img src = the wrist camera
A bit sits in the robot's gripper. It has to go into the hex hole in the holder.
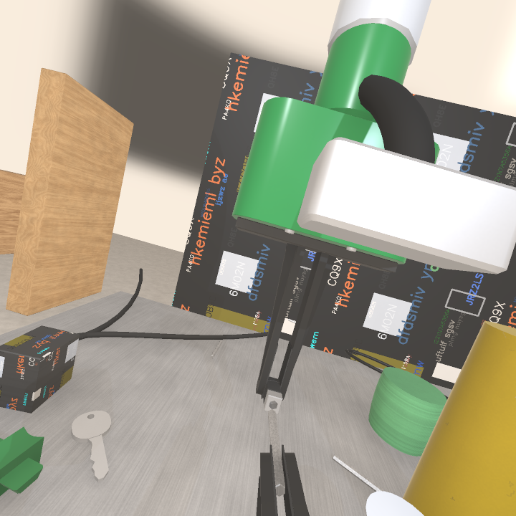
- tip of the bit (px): (271, 413)
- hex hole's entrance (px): (273, 405)
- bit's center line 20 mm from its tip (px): (274, 443)
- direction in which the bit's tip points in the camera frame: [-0.01, 0.02, 1.00]
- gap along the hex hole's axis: 14 mm
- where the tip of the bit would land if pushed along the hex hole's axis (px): (270, 397)
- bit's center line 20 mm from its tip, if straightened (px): (274, 443)
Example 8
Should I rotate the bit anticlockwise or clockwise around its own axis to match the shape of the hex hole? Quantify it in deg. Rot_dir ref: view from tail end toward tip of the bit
Unclear from this view: somewhere between 35° clockwise and 4° clockwise. I'd look again from closer, or from another side.
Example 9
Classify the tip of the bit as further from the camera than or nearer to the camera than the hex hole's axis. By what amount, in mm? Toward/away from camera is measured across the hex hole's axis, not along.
nearer, 4 mm
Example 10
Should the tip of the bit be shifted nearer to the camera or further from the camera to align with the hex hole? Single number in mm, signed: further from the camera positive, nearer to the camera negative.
4
